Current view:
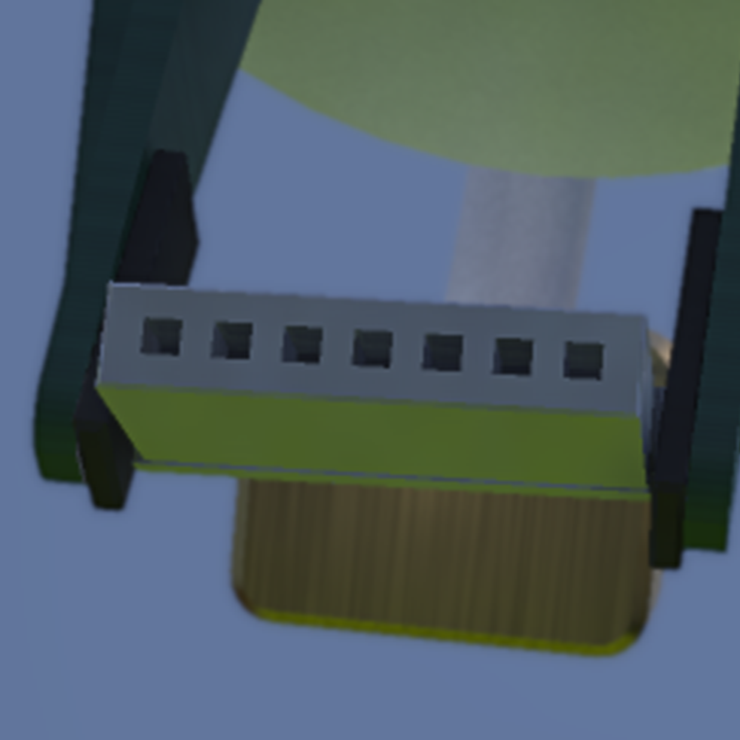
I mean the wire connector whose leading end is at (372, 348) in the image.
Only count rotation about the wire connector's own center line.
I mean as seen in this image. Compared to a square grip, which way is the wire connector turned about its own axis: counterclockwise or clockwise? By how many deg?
3 deg counterclockwise
